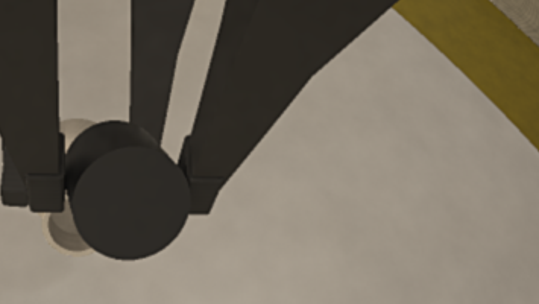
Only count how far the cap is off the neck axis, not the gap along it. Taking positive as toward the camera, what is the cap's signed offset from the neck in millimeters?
+14.0 mm
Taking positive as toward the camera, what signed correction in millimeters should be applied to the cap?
-14.0 mm
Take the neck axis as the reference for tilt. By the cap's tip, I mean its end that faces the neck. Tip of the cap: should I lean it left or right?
Right.
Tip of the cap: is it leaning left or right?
Left.
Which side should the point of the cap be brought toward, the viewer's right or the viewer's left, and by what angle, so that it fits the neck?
The viewer's right, 6°
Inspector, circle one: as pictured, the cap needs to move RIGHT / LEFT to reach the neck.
Left
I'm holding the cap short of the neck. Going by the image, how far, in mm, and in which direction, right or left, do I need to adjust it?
9.6 mm, left
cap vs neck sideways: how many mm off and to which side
9.6 mm, right
